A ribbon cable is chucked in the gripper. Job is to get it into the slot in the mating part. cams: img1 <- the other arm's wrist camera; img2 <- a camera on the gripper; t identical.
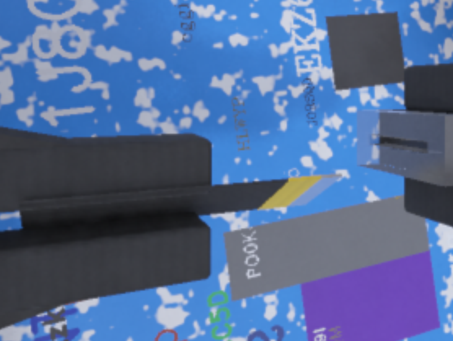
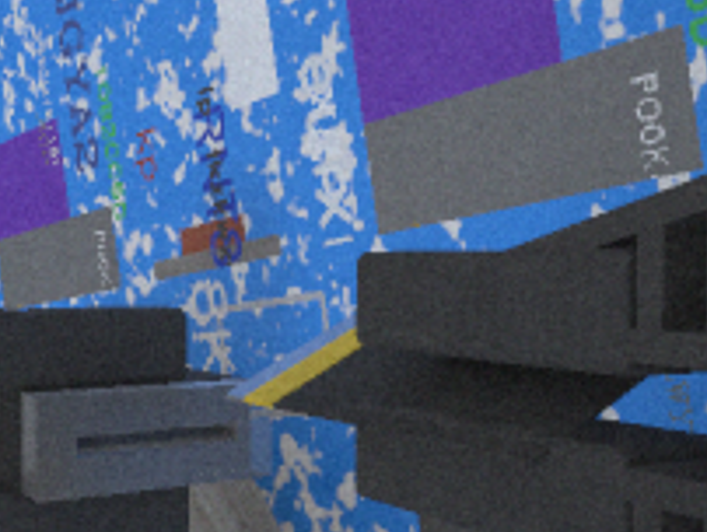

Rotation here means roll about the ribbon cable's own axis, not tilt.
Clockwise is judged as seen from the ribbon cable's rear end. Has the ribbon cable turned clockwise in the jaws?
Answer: no
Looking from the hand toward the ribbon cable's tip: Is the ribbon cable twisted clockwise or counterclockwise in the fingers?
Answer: counterclockwise
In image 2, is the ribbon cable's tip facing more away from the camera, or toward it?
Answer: away
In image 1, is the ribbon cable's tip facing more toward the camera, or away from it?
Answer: away
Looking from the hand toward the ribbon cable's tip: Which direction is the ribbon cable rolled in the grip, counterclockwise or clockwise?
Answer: counterclockwise
